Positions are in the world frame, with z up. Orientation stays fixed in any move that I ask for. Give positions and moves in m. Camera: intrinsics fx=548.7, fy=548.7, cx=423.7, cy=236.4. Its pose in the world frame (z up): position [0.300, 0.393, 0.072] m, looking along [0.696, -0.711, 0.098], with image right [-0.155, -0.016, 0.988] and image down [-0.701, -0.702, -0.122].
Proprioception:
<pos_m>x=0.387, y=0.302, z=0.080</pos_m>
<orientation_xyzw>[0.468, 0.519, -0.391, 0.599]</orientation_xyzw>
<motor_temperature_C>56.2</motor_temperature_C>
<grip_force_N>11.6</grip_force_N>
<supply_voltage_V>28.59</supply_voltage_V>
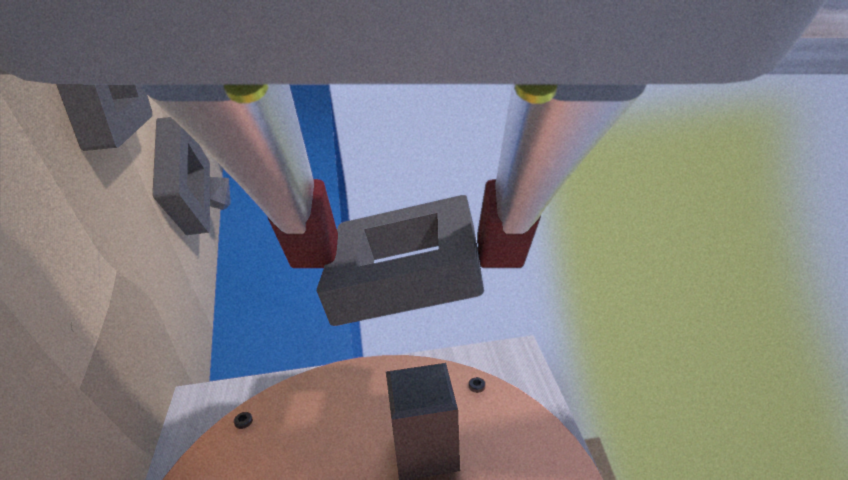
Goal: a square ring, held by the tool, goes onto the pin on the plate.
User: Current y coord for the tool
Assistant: 0.302 m

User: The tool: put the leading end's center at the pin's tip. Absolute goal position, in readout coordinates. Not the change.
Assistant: x=0.375, y=0.270, z=0.080
